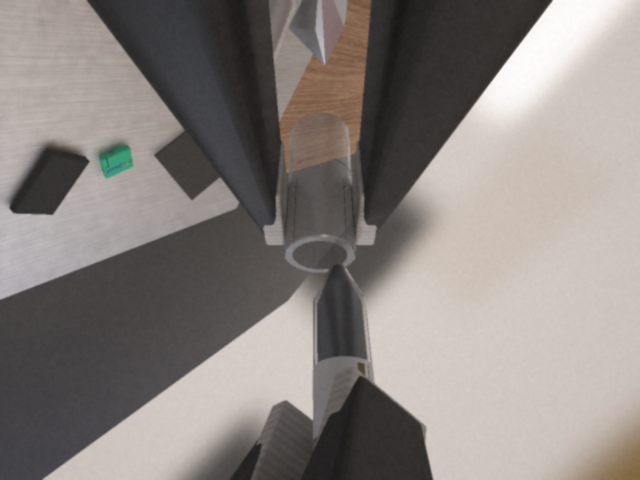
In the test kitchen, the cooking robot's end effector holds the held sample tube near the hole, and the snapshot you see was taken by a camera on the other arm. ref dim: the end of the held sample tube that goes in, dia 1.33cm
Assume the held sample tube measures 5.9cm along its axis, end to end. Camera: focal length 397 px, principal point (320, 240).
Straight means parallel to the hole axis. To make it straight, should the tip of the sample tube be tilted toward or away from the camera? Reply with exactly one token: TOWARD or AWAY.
TOWARD
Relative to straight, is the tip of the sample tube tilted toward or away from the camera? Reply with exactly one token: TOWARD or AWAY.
AWAY
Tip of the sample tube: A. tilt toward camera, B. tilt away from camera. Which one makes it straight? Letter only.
A
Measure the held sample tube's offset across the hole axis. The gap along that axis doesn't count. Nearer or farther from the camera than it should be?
farther
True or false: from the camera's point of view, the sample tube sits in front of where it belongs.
False
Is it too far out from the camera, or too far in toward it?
Too far out from the camera, 1.1 mm.
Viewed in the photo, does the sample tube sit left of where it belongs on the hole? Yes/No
No
